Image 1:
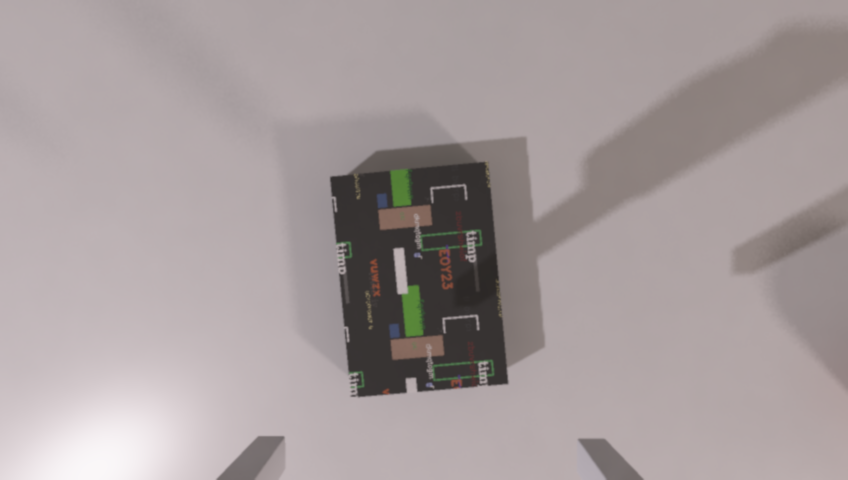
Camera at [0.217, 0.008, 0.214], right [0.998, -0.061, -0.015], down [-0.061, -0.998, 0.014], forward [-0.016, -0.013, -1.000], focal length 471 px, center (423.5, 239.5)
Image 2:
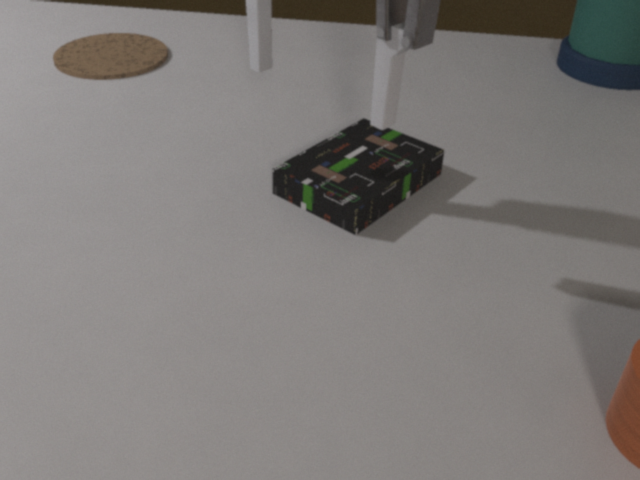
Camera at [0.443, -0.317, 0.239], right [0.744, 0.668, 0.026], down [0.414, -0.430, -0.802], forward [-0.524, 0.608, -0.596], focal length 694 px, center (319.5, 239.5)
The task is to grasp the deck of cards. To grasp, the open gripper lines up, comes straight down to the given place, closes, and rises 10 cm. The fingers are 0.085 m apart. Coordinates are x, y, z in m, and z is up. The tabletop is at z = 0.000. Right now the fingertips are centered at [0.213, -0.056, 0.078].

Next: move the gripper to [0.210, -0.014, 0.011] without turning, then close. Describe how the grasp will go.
It's held firmly, and lifts cleanly.

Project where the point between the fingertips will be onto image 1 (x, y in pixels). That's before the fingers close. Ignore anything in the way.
[416, 285]

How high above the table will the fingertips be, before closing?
0.011 m

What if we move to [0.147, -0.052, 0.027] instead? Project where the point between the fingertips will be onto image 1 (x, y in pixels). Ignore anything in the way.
[264, 391]

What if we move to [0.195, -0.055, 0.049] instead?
[379, 414]

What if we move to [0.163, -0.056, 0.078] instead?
[259, 463]

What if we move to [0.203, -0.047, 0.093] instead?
[389, 445]

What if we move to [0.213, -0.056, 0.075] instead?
[430, 449]

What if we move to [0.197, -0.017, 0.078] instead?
[367, 324]
